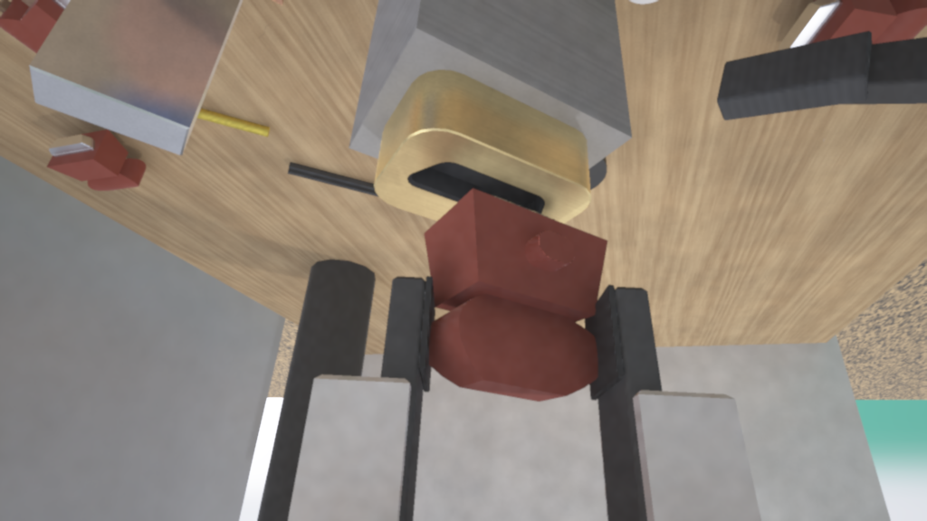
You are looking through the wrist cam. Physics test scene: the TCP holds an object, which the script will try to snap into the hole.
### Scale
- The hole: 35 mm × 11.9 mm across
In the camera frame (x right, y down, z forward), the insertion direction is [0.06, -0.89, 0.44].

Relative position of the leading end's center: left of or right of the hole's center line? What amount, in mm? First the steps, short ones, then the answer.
Leading end at (515, 213), hole at (484, 194)
Gap along the axis ≈ 2.9 mm
Pushed straight in, it lands at (515, 203)
Its miss has a component of 31.3 px right
Scale that way ≈ 4.13 px/mm
Offset = 31.3 / 4.13 = 7.6 mm
Answer: Right, 7.6 mm
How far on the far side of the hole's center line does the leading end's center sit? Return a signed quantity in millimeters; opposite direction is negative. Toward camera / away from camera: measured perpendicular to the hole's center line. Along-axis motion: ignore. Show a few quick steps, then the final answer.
Leading end at (515, 213), hole at (484, 194)
Gap along the axis ≈ 2.9 mm
Pushed straight in, it lands at (515, 203)
Its miss has a component of 9.1 px away from the camera
Scale that way ≈ 2.3 px/mm
Offset = 9.1 / 2.3 = 4.0 mm
Answer: +4.0
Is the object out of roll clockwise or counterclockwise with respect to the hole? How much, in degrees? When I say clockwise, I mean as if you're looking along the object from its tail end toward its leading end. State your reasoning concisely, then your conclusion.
Across its leading end, its midline runs from (470, 197) to (555, 229)
Matched to the hole, that would run from (470, 197) to (556, 228)
So it's rolled about 1° clockwise
Answer: Clockwise, 1°
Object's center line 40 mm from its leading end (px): (513, 378)
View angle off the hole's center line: 56°
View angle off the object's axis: 58°
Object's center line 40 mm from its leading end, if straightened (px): (513, 378)
